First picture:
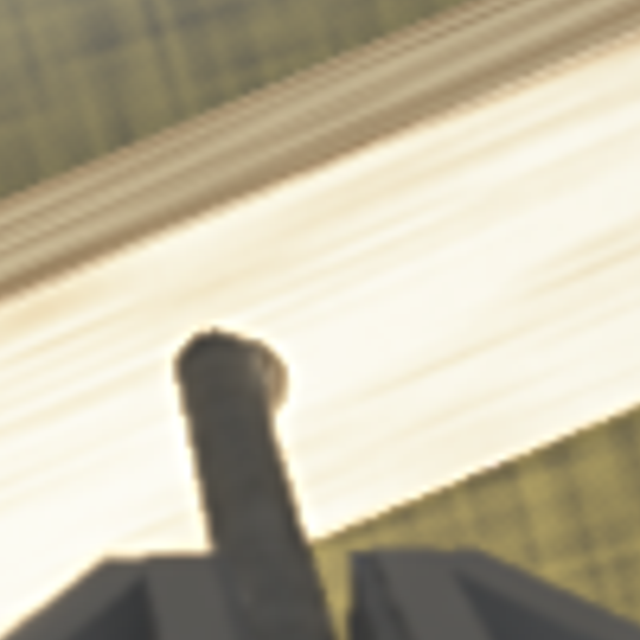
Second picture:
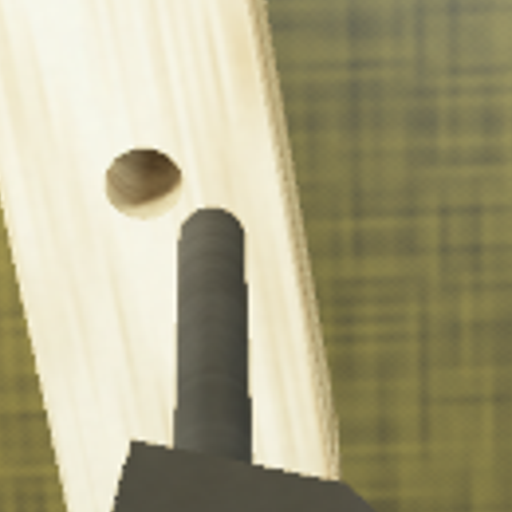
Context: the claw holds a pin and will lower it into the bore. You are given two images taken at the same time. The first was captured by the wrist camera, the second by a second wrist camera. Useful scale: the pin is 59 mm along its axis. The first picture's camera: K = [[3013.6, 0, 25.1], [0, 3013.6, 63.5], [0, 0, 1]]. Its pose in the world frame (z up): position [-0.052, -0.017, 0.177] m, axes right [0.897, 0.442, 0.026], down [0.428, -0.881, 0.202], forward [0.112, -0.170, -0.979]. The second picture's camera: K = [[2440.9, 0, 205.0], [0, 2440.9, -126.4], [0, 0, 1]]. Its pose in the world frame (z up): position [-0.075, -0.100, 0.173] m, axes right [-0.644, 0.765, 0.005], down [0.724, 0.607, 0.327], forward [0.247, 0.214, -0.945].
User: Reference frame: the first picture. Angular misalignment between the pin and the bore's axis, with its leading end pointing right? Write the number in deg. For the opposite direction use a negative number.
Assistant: 1
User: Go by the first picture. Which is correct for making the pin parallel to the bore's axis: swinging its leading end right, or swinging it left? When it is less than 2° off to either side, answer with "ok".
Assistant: ok
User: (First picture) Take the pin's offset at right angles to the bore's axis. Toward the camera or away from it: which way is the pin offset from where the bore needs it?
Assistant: Toward
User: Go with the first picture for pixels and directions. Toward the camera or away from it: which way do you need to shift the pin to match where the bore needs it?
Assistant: Away
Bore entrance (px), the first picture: [240, 385]
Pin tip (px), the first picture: [214, 368]
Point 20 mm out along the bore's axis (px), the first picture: [280, 513]
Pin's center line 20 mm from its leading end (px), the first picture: [249, 509]
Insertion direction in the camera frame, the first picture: [-0.03, -0.20, 0.98]
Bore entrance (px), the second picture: [143, 183]
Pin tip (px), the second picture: [211, 237]
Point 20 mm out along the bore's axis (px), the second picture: [137, 330]
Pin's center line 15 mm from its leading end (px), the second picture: [212, 354]
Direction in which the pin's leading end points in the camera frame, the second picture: [0.00, -0.31, 0.95]
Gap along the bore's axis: 10 mm
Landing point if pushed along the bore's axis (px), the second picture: [210, 167]
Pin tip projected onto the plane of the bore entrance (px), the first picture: [198, 311]
